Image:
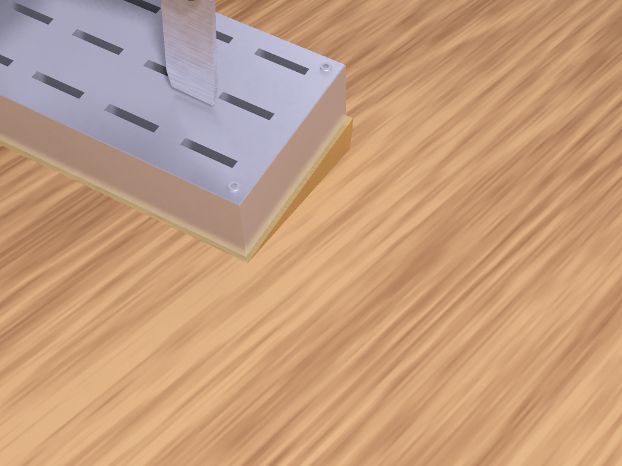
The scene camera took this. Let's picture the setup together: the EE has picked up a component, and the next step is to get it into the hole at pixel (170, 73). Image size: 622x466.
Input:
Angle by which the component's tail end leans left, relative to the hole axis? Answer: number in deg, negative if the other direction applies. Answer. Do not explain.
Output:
-4

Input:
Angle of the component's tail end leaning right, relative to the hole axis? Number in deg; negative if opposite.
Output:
+4

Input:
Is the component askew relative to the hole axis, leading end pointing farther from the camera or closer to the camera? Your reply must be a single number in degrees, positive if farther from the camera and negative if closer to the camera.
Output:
-1

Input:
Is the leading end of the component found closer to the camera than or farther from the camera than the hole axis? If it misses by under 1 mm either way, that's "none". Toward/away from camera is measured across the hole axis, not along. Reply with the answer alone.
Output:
closer

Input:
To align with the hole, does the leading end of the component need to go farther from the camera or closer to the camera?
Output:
farther

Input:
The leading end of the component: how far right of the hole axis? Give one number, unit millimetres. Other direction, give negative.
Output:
+6.9

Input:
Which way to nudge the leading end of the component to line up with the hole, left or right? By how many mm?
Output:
6.9 mm left

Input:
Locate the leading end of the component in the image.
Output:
[192, 95]

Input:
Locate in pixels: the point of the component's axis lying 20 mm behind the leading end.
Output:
[190, 55]

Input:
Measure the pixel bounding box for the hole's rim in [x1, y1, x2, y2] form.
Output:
[143, 59, 197, 86]

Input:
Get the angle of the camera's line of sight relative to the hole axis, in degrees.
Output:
43

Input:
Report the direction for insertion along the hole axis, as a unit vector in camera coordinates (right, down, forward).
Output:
[0.03, 0.57, 0.82]

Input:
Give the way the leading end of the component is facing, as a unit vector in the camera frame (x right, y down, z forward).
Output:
[-0.04, 0.60, 0.80]

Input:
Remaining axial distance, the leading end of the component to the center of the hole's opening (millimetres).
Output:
2.4 mm
